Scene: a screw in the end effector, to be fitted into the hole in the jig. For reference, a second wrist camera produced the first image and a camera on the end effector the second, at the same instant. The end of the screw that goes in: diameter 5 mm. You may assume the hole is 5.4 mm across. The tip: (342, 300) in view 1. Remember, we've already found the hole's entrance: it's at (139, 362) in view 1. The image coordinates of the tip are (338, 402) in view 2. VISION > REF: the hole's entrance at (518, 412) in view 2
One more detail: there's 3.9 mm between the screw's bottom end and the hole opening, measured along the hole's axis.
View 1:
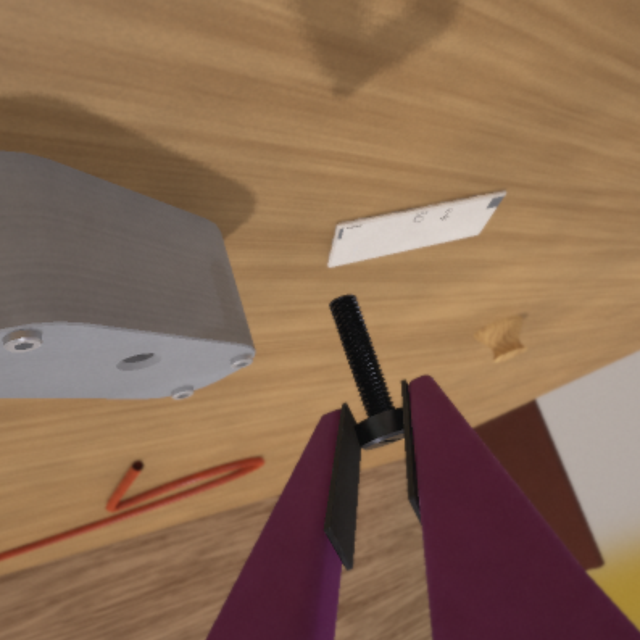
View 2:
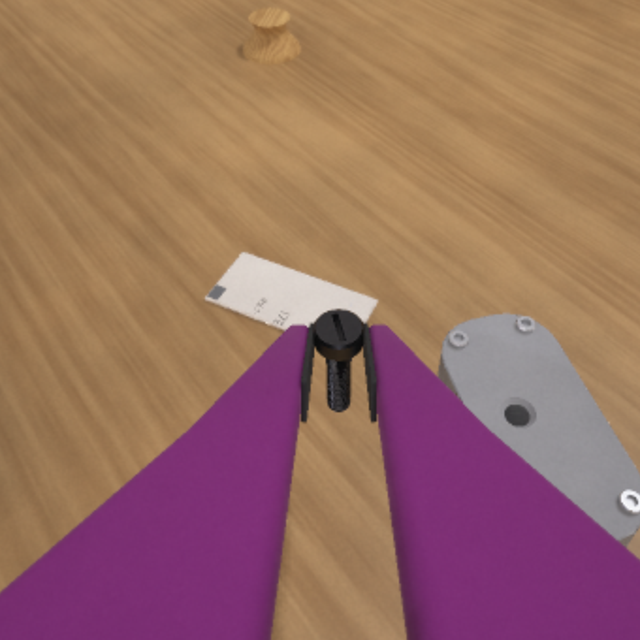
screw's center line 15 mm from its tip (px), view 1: (371, 384)
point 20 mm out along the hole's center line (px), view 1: (165, 472)
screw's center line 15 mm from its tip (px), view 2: (338, 358)
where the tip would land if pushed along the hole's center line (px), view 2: (338, 412)
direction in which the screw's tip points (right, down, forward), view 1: [-0.33, -0.90, 0.27]
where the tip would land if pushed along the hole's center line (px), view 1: (335, 279)
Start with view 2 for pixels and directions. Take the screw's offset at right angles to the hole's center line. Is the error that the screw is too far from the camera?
No
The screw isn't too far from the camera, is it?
No, it isn't.
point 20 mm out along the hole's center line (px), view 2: (536, 354)
